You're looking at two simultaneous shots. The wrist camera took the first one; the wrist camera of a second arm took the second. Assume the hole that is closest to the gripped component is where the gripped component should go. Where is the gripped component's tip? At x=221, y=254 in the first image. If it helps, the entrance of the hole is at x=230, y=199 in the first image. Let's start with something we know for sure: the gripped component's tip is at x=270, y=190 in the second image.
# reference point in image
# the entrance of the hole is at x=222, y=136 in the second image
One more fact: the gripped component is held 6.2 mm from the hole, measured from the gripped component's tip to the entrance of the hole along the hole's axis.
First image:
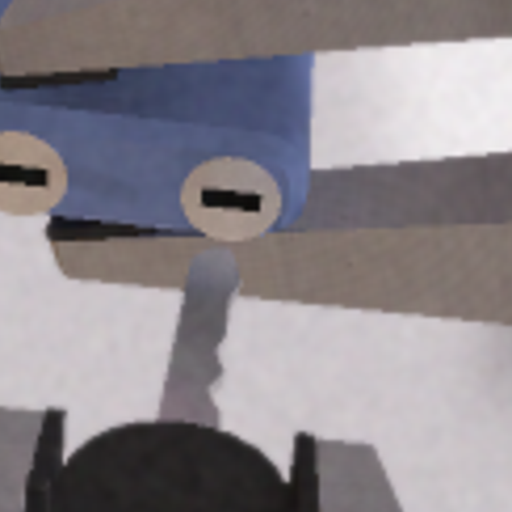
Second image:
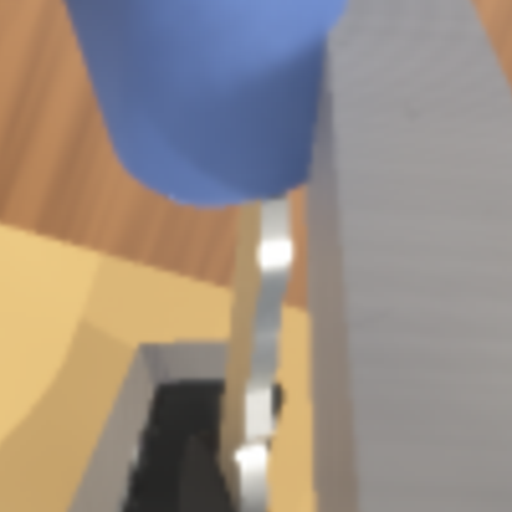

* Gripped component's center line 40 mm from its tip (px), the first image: x=179, y=473
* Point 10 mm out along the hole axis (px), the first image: x=225, y=244
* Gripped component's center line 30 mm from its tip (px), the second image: x=245, y=460
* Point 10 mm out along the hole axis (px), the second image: x=215, y=239
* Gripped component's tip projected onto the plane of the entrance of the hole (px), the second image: x=276, y=126
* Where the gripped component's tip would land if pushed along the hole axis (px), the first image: x=225, y=227
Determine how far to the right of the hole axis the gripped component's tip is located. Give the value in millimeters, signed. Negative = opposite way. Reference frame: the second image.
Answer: +4.2
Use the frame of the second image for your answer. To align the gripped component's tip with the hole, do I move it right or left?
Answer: Left
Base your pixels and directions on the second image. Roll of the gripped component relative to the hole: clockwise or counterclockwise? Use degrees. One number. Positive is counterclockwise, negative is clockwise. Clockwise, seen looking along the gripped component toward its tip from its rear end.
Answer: 0
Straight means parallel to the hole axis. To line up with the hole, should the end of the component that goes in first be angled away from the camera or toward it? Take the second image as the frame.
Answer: away
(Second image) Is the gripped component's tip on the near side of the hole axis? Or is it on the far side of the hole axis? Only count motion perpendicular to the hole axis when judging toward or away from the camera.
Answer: Far side
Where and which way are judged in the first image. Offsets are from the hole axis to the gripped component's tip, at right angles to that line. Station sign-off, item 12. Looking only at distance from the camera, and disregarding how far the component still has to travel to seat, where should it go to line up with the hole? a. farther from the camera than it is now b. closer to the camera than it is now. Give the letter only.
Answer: b
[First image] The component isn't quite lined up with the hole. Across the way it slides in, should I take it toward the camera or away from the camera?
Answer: toward
